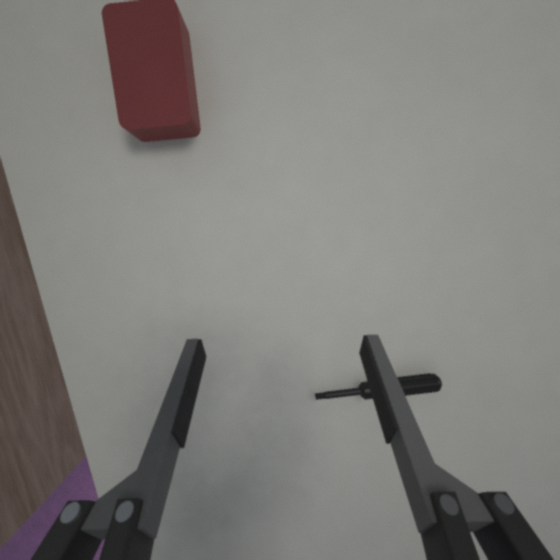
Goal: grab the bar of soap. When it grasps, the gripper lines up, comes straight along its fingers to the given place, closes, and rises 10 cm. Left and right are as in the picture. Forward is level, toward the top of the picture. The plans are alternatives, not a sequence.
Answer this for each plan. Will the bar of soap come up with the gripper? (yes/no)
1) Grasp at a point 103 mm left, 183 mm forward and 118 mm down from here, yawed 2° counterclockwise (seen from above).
yes
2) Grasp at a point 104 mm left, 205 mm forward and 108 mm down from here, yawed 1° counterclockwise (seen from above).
yes
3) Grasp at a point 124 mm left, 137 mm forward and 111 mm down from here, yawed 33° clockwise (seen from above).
no
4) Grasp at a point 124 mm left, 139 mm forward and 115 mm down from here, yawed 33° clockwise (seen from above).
no
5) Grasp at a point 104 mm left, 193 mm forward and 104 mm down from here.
yes
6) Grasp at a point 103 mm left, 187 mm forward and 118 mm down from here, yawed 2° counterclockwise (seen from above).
yes
